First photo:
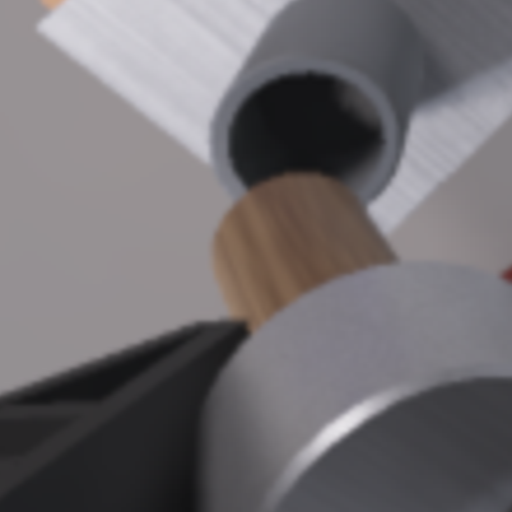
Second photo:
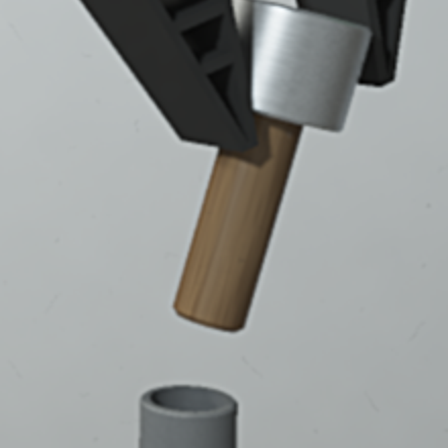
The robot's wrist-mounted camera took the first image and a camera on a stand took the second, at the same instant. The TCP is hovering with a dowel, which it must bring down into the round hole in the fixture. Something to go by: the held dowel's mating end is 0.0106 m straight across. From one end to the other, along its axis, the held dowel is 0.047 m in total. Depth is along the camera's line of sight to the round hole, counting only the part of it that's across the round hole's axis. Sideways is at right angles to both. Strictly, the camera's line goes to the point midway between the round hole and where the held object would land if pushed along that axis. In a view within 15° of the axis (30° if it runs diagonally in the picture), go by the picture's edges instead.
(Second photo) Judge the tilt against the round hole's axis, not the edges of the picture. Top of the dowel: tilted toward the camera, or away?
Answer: Away

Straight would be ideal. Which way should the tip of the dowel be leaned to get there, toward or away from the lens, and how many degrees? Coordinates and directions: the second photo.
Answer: Away from the lens, 8°

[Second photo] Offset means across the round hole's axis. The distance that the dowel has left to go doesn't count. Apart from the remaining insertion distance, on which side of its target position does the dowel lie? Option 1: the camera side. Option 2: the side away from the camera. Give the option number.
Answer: 1

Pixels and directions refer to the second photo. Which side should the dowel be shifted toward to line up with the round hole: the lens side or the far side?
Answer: the far side

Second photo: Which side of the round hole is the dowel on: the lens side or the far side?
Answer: the lens side

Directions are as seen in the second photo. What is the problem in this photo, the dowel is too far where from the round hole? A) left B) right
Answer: B

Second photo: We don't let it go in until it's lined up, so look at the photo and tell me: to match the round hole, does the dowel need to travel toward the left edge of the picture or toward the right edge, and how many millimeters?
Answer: Toward the left edge, 2.4 mm

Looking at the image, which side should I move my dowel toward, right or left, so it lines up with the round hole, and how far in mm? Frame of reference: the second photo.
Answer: Left, 2.4 mm

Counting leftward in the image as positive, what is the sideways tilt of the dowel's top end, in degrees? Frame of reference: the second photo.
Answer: -15°

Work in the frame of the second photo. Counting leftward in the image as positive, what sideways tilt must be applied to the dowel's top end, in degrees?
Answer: 15°

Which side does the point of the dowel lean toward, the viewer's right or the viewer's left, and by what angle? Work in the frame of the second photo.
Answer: The viewer's left, 15°
